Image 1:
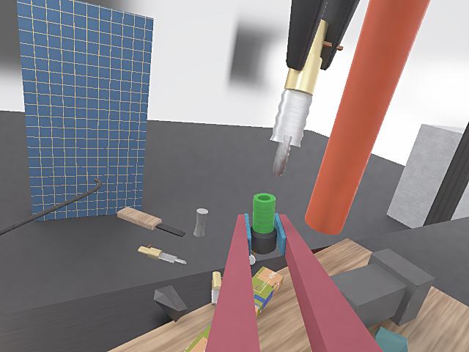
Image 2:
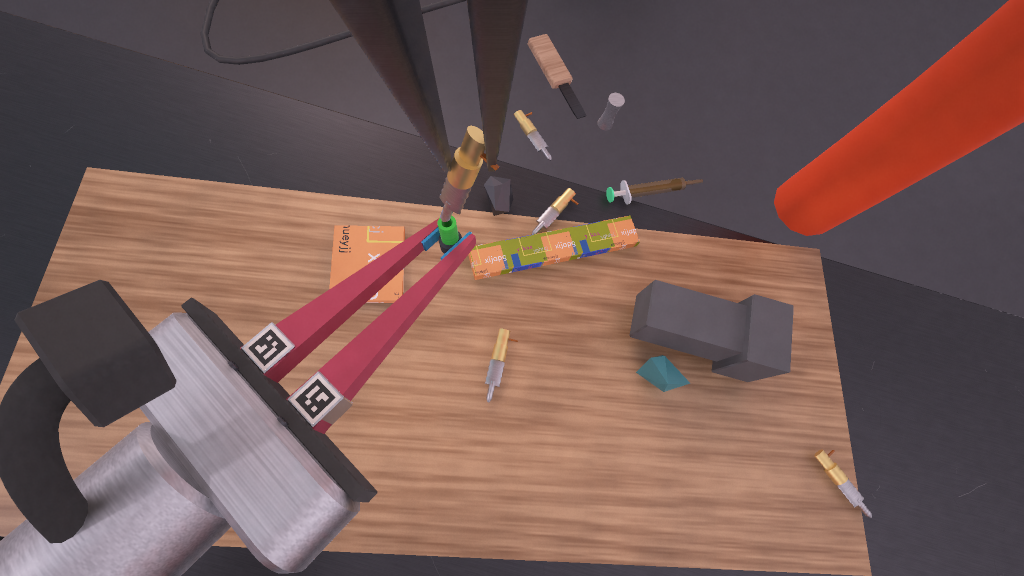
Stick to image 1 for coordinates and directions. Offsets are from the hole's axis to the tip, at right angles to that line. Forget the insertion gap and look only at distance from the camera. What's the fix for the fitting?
Move it away from the camera.

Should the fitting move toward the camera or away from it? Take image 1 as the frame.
away

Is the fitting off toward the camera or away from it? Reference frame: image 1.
toward

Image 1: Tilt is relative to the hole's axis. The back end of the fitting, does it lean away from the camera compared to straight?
Yes

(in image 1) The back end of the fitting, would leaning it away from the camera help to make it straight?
No

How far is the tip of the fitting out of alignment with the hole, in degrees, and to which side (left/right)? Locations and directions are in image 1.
11 degrees, left

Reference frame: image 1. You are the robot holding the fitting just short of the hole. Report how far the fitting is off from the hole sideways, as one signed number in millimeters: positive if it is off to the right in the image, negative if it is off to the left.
+4 mm

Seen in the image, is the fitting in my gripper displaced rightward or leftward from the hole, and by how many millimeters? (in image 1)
Rightward, 4 mm
